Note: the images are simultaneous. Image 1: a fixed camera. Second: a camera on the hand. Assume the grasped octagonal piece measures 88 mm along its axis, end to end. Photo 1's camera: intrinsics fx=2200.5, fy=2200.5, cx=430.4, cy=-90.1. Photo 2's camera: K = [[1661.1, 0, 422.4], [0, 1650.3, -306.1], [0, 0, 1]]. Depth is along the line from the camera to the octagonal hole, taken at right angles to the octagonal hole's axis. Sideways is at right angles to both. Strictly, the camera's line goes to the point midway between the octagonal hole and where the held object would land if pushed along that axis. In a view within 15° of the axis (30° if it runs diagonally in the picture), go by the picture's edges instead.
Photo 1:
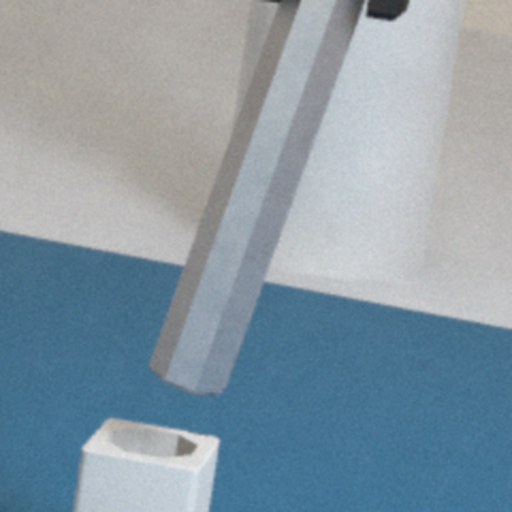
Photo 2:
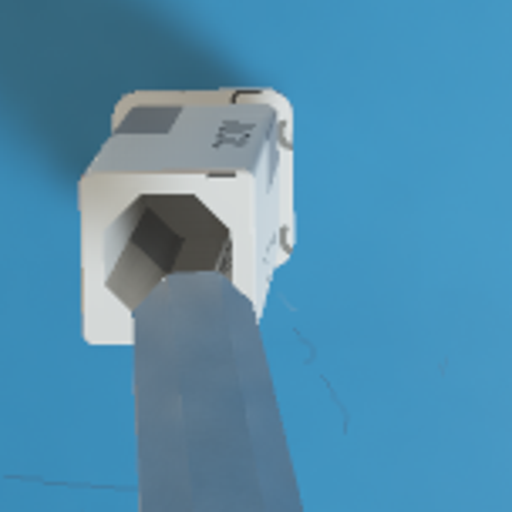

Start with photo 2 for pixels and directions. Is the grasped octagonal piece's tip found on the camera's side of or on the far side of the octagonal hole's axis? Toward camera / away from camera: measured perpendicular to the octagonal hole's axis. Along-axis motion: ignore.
Far side
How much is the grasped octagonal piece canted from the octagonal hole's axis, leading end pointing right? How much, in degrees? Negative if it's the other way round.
-10
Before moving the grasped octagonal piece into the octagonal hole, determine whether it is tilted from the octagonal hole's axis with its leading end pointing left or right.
Left
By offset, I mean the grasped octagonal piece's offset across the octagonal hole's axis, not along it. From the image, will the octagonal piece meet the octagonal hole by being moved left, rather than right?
Yes
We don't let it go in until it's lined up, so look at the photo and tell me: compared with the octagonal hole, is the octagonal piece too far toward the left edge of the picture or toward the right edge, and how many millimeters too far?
Toward the right edge, 6.2 mm
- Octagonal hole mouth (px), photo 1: (152, 442)
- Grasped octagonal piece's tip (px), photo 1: (186, 379)
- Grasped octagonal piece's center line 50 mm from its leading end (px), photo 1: (276, 128)
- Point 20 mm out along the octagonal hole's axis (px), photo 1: (168, 338)
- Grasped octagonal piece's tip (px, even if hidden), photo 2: (192, 329)
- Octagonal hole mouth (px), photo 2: (167, 257)
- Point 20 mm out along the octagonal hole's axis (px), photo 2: (140, 316)
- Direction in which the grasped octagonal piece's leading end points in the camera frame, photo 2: [-0.19, 0.00, 0.98]
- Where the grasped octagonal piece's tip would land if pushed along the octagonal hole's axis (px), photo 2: (208, 287)
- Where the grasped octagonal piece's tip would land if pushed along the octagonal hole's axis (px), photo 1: (175, 453)
